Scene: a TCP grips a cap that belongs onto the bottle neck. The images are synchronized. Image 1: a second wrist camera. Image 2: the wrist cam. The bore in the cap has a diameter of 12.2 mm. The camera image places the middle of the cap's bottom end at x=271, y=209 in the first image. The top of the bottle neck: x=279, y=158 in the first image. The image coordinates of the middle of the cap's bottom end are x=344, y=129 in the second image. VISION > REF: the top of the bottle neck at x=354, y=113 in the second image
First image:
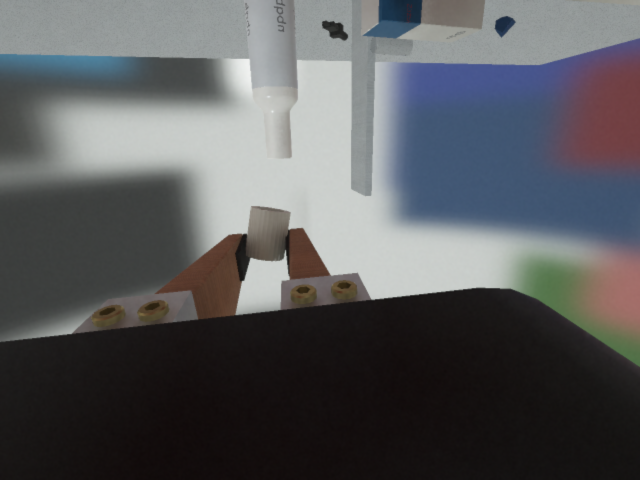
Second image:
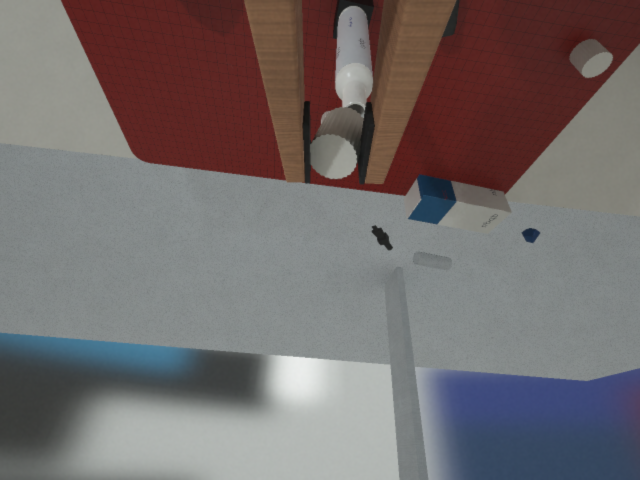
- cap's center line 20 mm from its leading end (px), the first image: x=265, y=252
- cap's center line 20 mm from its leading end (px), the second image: x=333, y=155
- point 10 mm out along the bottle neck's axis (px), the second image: x=355, y=126
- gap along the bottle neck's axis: 21.6 mm
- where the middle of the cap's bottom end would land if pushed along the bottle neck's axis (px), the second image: x=344, y=99
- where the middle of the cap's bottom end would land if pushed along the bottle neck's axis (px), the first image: x=267, y=159

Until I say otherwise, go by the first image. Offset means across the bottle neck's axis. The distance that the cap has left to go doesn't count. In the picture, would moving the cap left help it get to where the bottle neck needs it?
No

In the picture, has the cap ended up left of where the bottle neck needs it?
Yes

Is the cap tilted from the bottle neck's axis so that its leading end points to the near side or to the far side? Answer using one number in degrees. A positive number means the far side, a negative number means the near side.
7

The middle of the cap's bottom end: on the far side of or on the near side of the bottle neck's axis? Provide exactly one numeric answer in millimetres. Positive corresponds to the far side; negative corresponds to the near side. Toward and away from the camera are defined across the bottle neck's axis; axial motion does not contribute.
-6.1

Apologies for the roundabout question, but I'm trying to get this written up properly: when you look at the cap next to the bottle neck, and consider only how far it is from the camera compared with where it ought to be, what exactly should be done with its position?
Move it farther from the camera

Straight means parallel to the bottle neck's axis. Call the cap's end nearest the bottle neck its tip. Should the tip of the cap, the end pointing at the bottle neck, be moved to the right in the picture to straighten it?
No

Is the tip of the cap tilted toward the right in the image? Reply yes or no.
yes

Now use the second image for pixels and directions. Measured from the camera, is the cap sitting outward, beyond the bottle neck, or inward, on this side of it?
Inward

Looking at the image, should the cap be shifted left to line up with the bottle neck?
No

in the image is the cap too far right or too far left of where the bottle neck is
too far left
